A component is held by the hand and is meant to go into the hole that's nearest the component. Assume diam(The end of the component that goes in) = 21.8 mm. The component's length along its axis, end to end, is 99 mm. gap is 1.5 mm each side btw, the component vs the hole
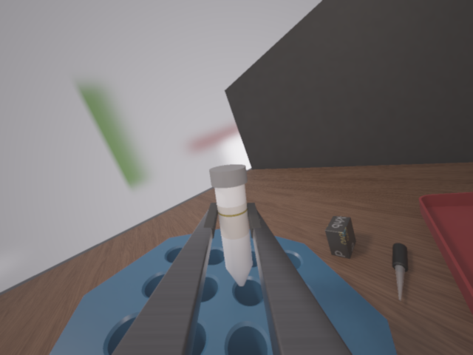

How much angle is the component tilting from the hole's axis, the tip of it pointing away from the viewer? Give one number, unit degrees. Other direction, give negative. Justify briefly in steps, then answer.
Tip at (241,283)
50 mm back along its center line: (235,230)
If it were straight, that would be at (240,230)
The difference has a component of 0.8 px away from the viewer
At about 0.73 px/mm, that's 0.8 / 0.73 = 1.1 mm
Its tail end leans asin(1.1 / 50) = 1° that way, so its tip points toward the viewer
Answer: -1
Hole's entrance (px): (249,289)
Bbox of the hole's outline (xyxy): [234, 277, 264, 304]
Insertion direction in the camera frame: [0.02, 0.96, 0.26]
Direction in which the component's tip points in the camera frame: [0.11, 0.97, 0.24]
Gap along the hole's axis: 5.1 mm
